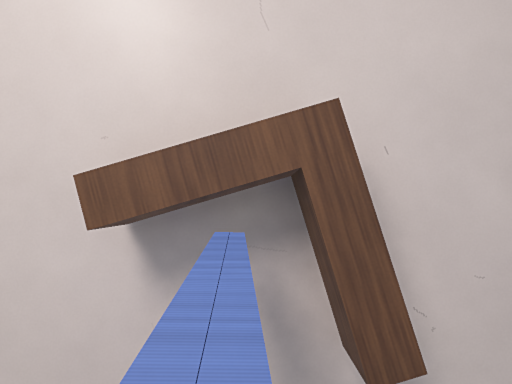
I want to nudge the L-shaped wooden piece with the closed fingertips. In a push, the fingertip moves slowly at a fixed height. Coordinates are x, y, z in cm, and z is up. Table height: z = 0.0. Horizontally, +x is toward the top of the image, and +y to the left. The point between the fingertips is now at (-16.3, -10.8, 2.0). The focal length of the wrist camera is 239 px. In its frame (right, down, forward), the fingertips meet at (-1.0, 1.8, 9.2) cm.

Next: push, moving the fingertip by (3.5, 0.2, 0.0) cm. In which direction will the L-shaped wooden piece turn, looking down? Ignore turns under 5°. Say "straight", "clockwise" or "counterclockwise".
clockwise
